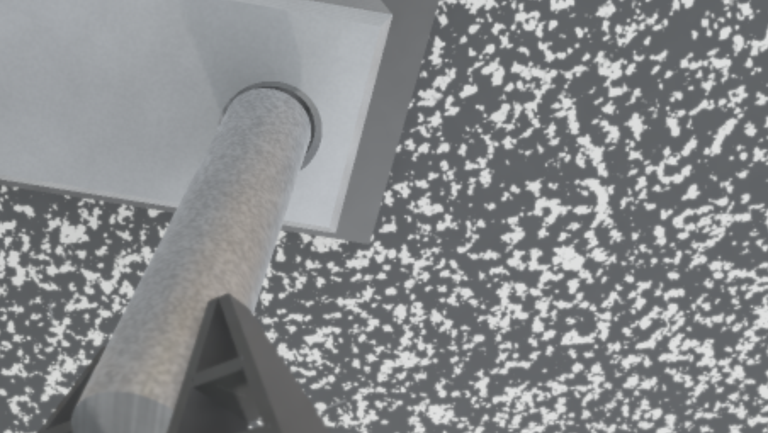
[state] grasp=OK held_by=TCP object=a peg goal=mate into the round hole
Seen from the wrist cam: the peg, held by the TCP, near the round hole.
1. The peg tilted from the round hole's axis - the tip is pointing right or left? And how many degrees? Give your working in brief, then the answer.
Tip at (267, 128)
50 mm back along its center line: (194, 303)
If it were straight, that would be at (277, 254)
The difference has a component of 89.1 px left
At about 7.4 px/mm, that's 89.1 / 7.4 = 12.0 mm
Its rear end leans asin(12.0 / 50) = 14° that way, so its tip points right
So: Right, 14°
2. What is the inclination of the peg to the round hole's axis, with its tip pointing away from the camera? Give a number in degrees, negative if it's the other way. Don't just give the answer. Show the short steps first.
Tip at (267, 128)
50 mm back along its center line: (194, 303)
If it were straight, that would be at (277, 254)
The difference has a component of 49.6 px away from the camera
At about 6.45 px/mm, that's 49.6 / 6.45 = 7.7 mm
Its rear end leans asin(7.7 / 50) = 9° that way, so its tip points toward the camera
So: -9
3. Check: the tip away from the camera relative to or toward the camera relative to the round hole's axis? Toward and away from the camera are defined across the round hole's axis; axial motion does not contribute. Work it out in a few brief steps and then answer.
Tip at (267, 128), round hole at (269, 132)
Gap along the axis ≈ 3.1 mm
Pushed straight in, it lands at (267, 122)
Its miss has a component of 10.0 px toward the camera
Scale that way ≈ 5.02 px/mm
Offset = 10.0 / 5.02 = 2.0 mm
So: Toward
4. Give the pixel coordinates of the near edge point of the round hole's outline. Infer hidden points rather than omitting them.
(266, 88)
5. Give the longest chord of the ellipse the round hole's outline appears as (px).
91 px
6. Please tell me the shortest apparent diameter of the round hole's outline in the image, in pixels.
86 px
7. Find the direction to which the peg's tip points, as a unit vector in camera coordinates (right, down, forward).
[0.25, -0.60, 0.76]
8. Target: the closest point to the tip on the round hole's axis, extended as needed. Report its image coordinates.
(270, 138)
